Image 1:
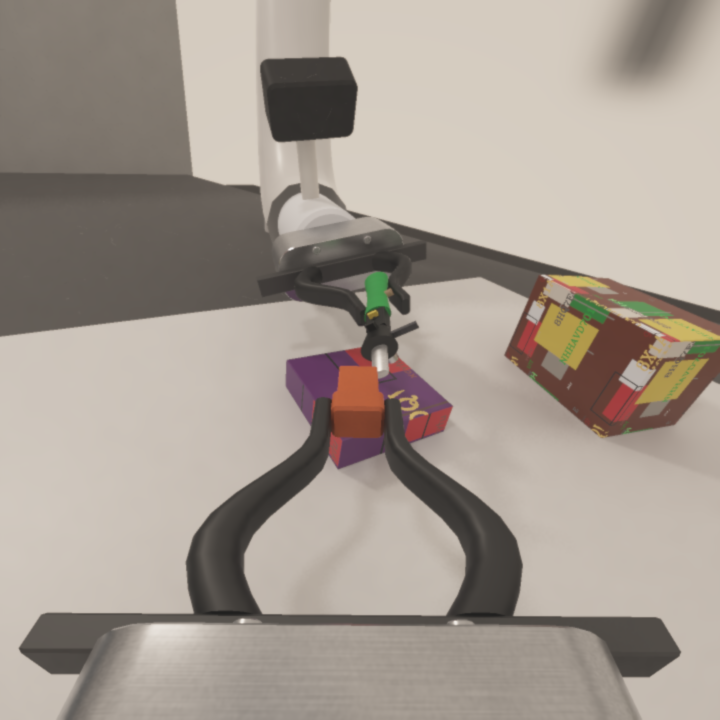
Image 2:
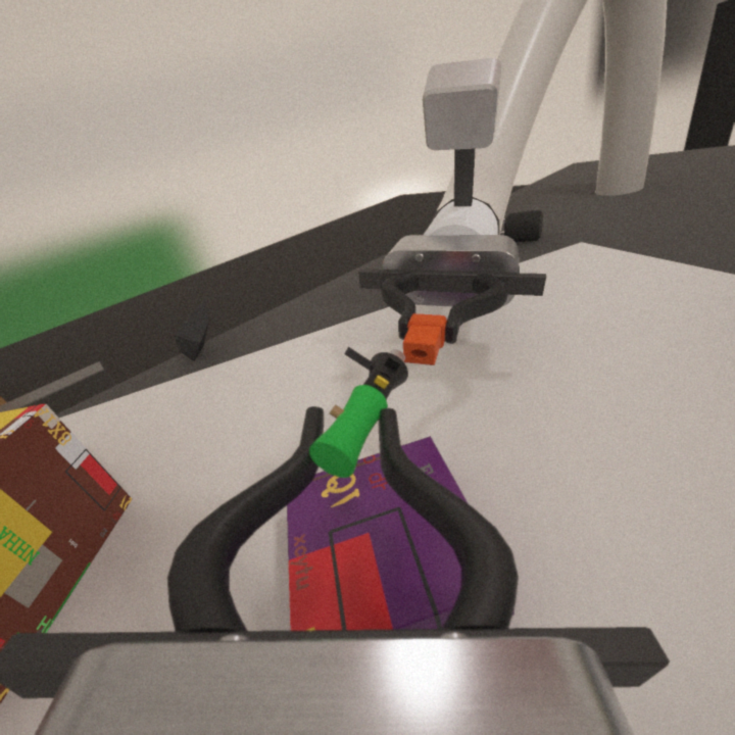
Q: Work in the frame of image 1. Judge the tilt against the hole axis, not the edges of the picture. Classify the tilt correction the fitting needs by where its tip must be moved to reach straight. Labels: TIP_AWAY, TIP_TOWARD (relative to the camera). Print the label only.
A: TIP_TOWARD
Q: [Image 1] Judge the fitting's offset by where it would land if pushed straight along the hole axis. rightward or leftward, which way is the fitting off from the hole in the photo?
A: rightward
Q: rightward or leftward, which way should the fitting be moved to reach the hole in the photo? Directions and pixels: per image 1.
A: leftward
